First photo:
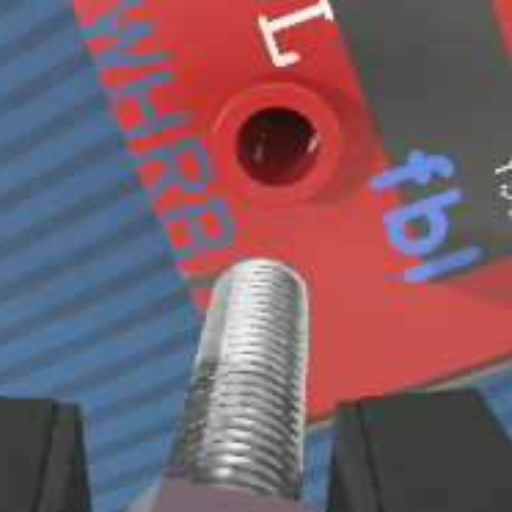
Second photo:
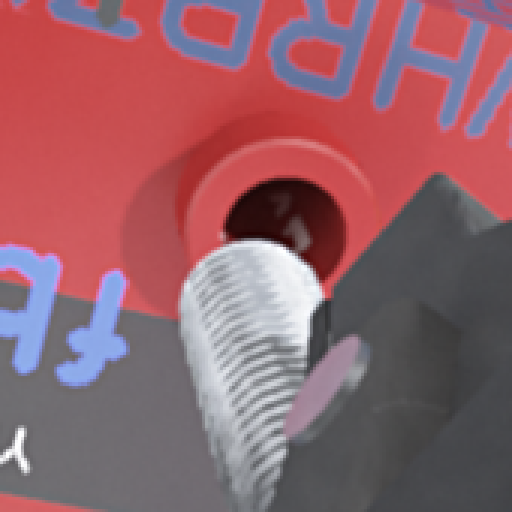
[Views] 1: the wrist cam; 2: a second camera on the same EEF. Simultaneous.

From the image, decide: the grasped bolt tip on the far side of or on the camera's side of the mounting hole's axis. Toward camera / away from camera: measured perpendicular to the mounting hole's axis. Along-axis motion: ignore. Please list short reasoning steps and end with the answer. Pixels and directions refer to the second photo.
The second photo: tip at [249, 306], mounting hole at [285, 237]
The first photo: tip at [260, 299], mounting hole at [277, 147]
Let g be the gap along the axis, d the offset away from the second photo's camera, and s the offset to the right in the second photo
s ≈ -4.3 mm
In the second photo it looks 3.3 mm out along the axis: 0.39 g + 0.92 d + 0.03 s = 3.3
In the first photo it looks 15.8 mm out along the axis: 0.29 g - 0.86 d - 0.41 s = 15.8
Solving: g = 26.3 mm, d = -7.4 mm
=> camera's side
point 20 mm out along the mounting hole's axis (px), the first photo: [268, 201]
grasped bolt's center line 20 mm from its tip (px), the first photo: [245, 402]
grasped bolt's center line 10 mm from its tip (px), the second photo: [271, 368]
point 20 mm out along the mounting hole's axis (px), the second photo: [326, 336]
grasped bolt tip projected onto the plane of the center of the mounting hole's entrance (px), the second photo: [204, 175]
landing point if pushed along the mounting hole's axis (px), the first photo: [273, 210]

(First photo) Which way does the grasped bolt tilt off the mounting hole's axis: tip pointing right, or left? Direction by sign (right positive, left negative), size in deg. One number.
0

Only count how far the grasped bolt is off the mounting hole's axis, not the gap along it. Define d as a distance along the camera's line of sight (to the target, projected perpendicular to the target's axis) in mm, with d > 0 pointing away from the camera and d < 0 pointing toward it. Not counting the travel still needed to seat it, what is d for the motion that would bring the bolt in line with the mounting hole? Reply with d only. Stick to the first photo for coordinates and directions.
-8.5
